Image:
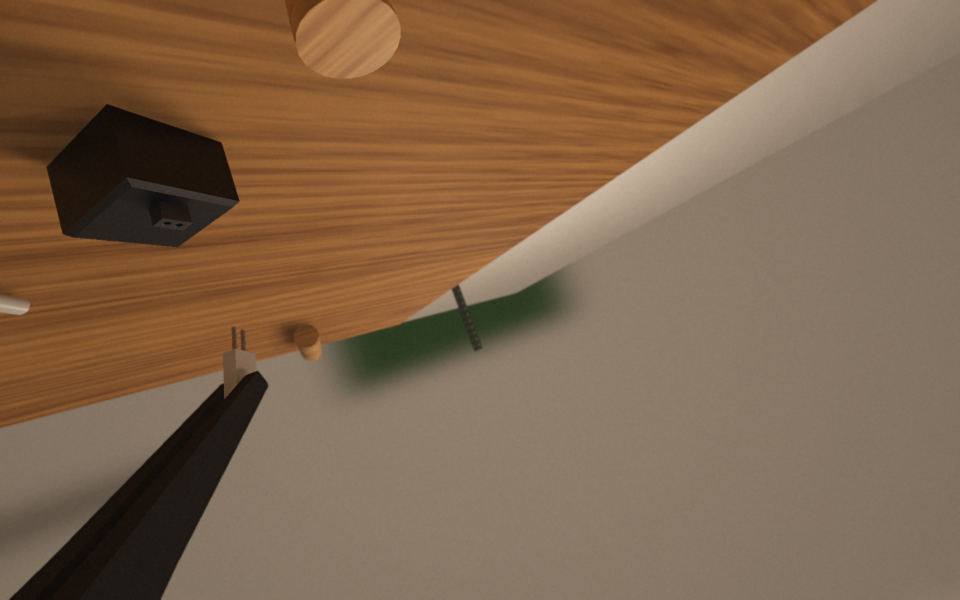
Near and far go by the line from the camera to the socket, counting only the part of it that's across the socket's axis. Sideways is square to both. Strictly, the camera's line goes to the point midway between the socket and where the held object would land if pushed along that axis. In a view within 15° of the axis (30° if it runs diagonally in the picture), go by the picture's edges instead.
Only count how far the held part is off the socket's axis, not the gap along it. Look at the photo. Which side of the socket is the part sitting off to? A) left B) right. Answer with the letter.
B
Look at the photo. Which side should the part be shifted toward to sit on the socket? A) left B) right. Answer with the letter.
A
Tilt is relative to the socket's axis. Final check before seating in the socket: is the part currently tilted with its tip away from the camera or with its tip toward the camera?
It is tilted with its tip 9° away from the camera.
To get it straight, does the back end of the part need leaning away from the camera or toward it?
Away from the camera
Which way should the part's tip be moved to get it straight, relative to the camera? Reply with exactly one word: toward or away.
toward
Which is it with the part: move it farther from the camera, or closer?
Move it closer to the camera, 6.6 mm.
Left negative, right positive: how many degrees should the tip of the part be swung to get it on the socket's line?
-11°
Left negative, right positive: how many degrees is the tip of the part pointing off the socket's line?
11°
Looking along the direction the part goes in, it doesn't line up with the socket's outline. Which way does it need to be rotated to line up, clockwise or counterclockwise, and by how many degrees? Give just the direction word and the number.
counterclockwise 13
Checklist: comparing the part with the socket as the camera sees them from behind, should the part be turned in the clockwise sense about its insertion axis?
No
